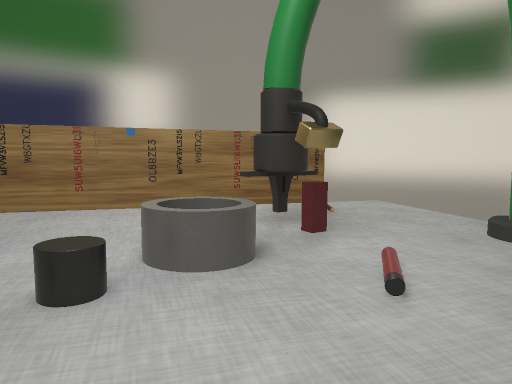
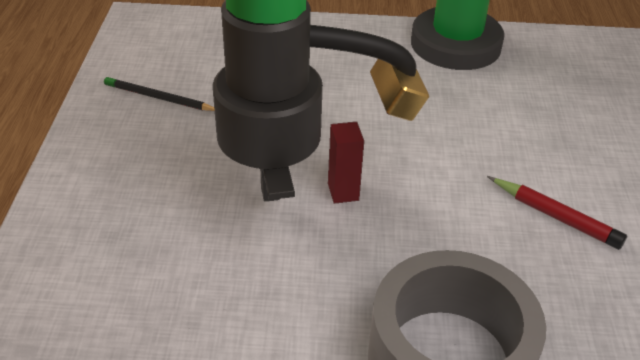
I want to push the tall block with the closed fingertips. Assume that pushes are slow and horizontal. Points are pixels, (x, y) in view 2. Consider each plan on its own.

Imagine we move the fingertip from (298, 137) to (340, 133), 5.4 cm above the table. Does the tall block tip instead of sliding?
Yes.

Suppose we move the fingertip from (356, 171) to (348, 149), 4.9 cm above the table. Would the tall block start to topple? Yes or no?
Yes

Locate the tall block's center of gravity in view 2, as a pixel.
(345, 163)
